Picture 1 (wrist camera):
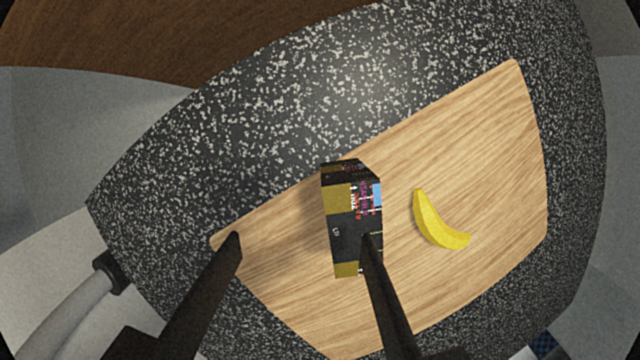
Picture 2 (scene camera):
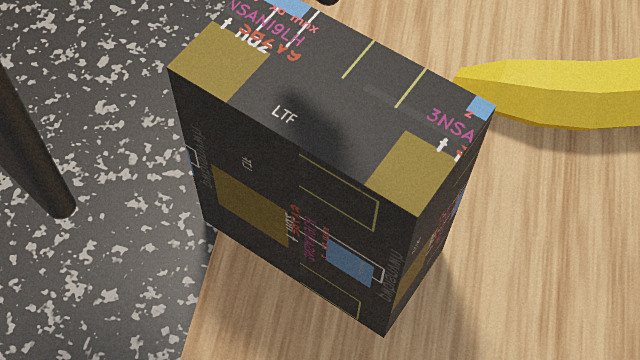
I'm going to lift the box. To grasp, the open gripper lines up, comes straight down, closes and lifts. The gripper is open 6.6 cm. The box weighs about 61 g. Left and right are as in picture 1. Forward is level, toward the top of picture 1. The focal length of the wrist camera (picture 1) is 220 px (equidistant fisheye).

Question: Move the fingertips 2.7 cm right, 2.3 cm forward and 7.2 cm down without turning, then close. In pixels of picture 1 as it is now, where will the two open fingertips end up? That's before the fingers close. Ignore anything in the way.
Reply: (298, 175) and (378, 175)

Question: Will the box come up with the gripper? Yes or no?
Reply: Yes

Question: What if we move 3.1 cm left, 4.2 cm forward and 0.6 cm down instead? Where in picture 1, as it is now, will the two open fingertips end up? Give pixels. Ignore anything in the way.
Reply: (186, 169) and (300, 168)

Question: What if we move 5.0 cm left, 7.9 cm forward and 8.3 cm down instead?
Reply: (213, 111) and (285, 107)

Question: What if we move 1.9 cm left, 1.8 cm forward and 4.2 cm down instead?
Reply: (232, 192) and (324, 193)

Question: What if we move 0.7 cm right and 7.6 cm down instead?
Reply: (276, 200) and (352, 200)

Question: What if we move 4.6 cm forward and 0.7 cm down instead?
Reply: (235, 161) and (363, 161)

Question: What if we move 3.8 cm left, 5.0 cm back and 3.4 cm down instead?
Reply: (221, 272) and (299, 278)

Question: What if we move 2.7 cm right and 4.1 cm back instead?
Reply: (293, 300) and (394, 296)

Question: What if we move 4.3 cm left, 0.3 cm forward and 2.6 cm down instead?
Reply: (197, 218) and (287, 222)
